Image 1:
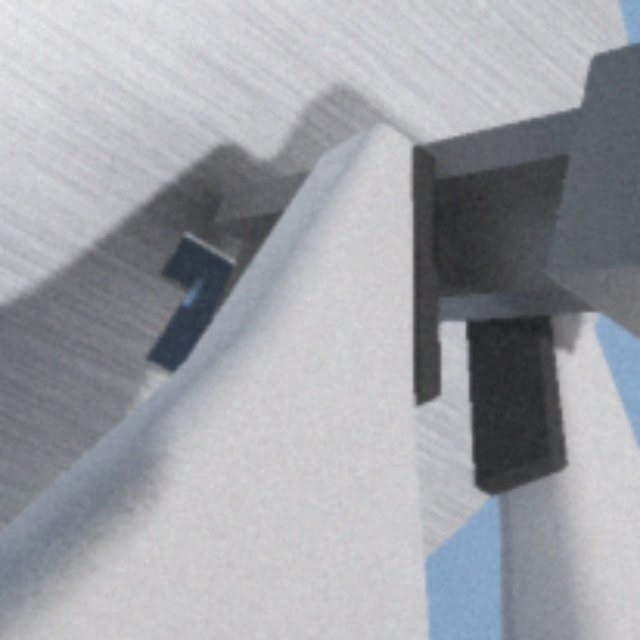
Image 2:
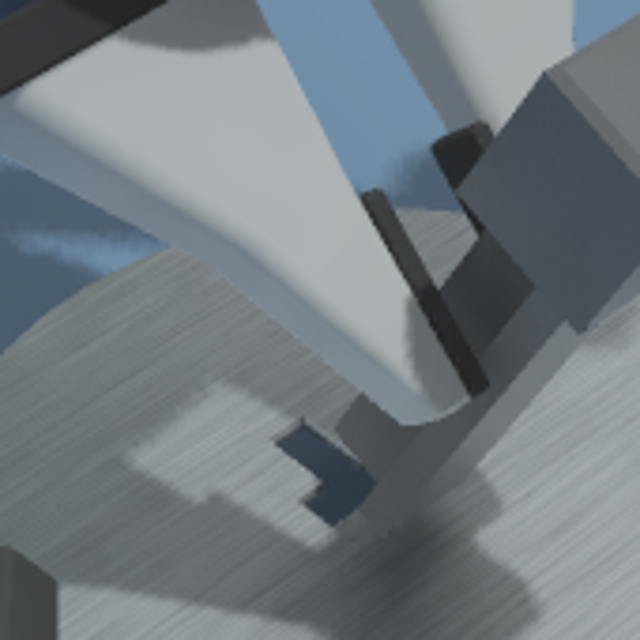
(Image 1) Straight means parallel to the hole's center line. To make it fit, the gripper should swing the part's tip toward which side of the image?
Right

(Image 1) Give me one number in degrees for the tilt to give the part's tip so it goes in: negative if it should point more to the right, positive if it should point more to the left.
-13°

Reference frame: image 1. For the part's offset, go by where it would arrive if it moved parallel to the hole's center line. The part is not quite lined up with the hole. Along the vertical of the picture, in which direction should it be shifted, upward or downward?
Downward

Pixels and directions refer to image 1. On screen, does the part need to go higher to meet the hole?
No

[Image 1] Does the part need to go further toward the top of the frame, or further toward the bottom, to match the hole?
Further toward the bottom

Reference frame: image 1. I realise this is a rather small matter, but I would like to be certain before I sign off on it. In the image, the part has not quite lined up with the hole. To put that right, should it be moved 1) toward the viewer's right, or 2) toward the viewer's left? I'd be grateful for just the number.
2

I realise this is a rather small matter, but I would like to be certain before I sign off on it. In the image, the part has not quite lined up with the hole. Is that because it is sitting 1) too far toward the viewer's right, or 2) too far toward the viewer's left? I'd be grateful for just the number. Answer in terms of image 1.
1

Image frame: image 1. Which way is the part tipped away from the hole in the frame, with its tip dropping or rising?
dropping

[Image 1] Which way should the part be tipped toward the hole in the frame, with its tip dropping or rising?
rising

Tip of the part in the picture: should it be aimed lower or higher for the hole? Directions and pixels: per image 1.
higher
